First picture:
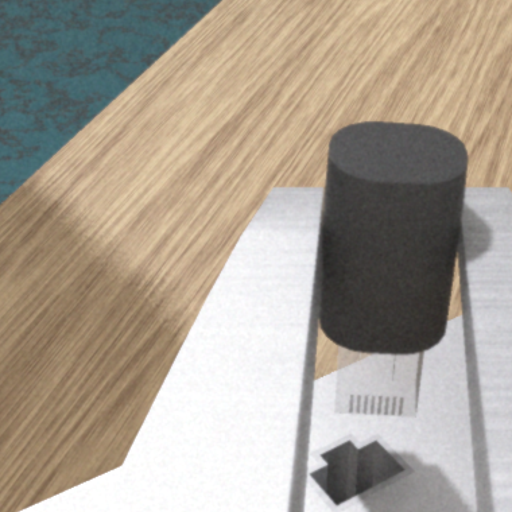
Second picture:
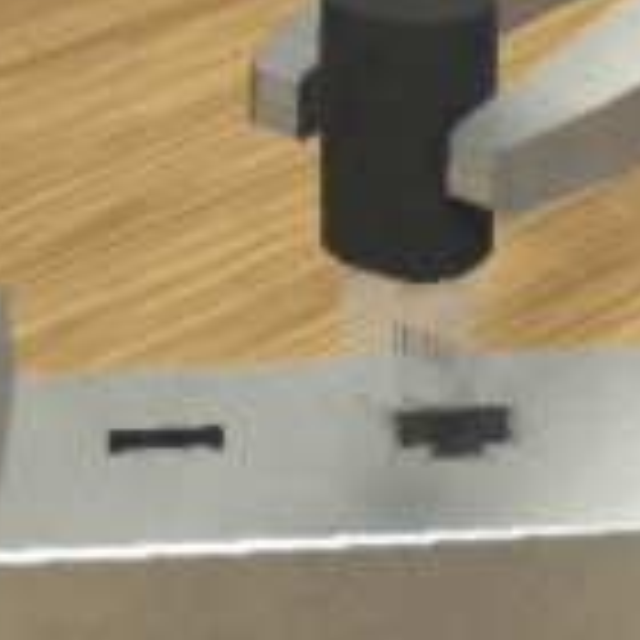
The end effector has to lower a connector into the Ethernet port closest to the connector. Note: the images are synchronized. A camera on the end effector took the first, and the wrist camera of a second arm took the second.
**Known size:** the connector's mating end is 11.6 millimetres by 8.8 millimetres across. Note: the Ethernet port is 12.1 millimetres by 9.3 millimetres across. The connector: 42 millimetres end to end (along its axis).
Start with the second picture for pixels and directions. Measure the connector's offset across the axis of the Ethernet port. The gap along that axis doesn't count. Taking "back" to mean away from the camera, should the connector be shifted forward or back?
back
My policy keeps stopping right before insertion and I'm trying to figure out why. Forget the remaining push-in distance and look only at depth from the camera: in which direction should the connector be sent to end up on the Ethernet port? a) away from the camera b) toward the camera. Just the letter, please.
a
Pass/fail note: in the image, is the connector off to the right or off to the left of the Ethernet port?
Off to the left
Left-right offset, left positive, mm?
5 mm
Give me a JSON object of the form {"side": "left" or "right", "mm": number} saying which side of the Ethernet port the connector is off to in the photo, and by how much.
{"side": "left", "mm": 5}
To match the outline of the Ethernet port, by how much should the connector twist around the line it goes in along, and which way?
Anticlockwise, 37.0°.
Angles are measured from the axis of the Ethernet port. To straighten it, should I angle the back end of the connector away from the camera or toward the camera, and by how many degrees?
Toward the camera, 2.0 degrees
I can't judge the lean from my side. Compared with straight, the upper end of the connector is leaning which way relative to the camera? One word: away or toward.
away
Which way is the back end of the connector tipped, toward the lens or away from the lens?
Away from the lens
